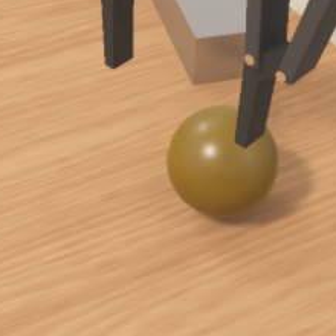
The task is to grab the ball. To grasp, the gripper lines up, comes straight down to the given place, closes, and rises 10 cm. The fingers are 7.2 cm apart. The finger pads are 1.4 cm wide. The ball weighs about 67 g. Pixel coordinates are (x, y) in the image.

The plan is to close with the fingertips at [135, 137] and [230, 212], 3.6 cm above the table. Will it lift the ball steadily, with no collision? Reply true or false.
false
